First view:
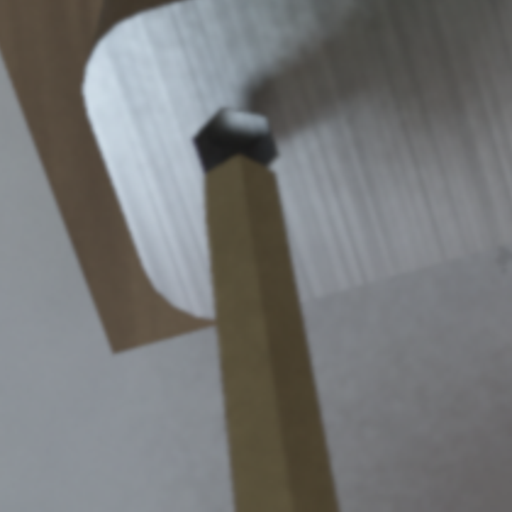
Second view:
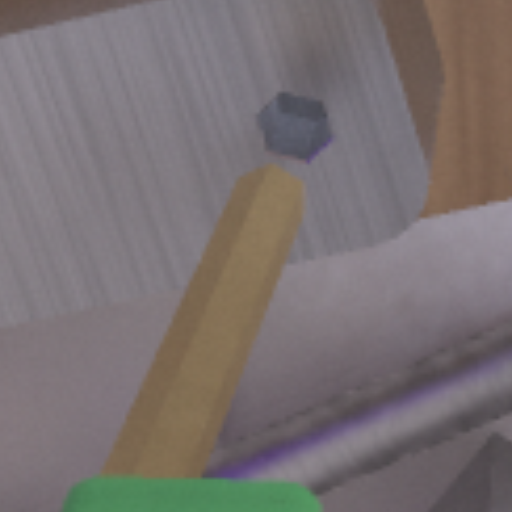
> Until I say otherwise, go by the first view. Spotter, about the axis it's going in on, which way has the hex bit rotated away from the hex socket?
Clockwise
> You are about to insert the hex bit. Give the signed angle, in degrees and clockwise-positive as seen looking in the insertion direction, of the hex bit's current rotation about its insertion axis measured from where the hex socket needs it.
+16°
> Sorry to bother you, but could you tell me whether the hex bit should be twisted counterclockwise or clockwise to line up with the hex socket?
Counterclockwise
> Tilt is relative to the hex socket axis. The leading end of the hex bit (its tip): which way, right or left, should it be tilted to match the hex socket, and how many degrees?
Right, 4°
